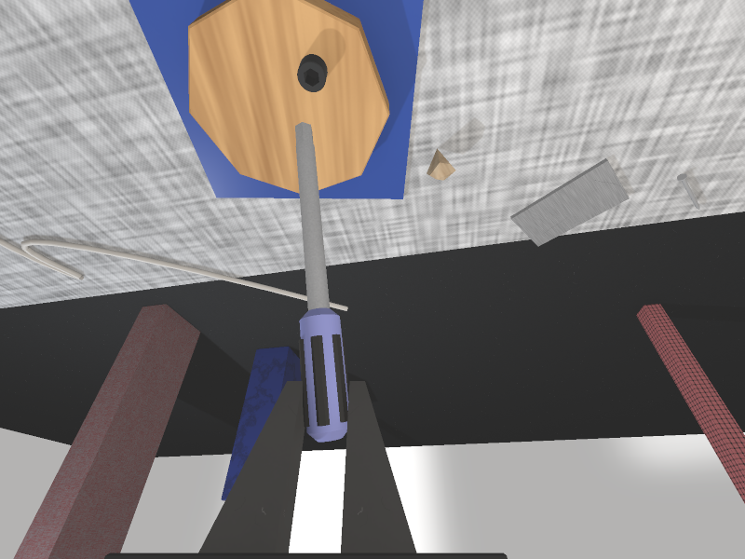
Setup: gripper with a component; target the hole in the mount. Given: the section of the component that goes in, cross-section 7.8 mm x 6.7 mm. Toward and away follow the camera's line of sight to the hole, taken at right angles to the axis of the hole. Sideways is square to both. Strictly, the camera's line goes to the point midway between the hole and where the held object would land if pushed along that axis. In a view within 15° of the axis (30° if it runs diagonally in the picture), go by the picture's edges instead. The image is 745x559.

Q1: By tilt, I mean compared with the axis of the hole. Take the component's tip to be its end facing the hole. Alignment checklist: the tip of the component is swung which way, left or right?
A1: left
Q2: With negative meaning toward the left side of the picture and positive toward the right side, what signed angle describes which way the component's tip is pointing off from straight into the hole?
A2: -15°
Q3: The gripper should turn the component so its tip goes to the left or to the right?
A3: So the tip goes to the right.
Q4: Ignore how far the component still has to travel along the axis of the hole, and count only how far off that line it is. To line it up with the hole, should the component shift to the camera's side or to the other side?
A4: the camera's side
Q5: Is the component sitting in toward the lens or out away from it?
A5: out
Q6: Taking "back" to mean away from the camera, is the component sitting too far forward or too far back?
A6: too far back
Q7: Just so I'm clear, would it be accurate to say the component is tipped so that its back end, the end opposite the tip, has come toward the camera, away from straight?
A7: No
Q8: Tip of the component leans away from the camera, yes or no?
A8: No
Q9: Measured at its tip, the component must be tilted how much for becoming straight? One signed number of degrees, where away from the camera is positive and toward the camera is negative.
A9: +17°
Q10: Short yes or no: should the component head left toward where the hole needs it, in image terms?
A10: Yes
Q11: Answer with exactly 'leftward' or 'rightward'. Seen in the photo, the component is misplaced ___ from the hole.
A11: rightward
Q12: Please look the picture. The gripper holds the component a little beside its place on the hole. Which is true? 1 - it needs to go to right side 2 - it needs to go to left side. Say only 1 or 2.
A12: 2
